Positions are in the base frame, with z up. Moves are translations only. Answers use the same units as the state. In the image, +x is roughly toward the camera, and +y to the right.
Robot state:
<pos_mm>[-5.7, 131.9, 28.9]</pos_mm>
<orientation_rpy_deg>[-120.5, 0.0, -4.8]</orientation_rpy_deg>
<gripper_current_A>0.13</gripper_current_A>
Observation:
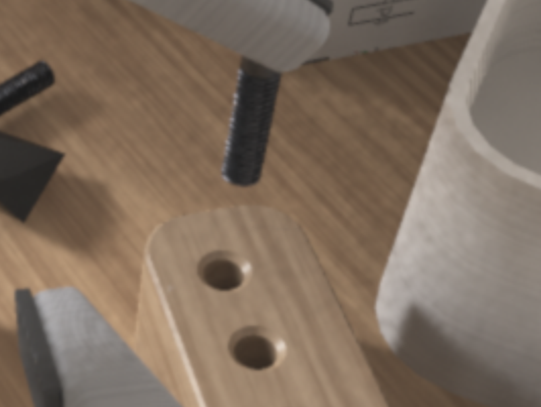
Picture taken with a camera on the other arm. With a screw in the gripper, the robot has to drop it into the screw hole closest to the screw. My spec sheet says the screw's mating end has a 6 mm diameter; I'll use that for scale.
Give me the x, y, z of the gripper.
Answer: [-5.7, 131.9, 28.9]
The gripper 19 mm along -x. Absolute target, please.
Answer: [-24.7, 131.9, 28.9]
